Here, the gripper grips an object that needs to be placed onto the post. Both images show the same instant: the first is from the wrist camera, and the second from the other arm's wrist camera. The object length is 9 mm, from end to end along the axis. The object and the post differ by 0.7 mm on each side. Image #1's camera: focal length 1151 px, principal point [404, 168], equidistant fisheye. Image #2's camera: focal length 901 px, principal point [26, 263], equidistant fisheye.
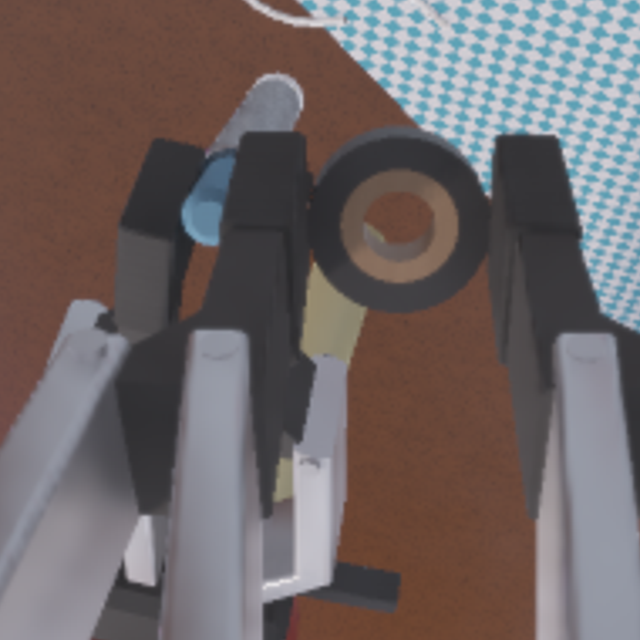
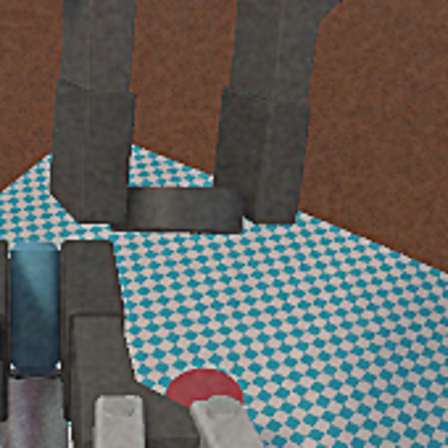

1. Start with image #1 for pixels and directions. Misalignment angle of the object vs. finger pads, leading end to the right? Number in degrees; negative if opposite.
-1
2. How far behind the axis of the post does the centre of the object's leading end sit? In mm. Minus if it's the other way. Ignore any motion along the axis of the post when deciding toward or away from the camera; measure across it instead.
-10.3
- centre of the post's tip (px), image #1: [209, 219]
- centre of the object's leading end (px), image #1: [397, 211]
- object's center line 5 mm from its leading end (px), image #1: [398, 219]
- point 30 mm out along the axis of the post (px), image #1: [177, 278]
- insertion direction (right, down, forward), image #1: [-0.01, -0.23, 0.97]
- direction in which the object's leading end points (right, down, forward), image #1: [-0.03, -0.23, 0.97]
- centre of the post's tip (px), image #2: [35, 240]
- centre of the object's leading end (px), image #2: [175, 233]
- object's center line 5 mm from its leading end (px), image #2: [176, 209]
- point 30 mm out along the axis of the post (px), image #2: [35, 90]
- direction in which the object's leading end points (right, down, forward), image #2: [-0.02, 1.00, 0.03]
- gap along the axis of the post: 1.5 mm
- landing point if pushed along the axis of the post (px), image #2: [175, 240]
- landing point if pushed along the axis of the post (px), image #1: [397, 208]
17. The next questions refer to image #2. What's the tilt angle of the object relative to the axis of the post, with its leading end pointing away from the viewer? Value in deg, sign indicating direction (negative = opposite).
0
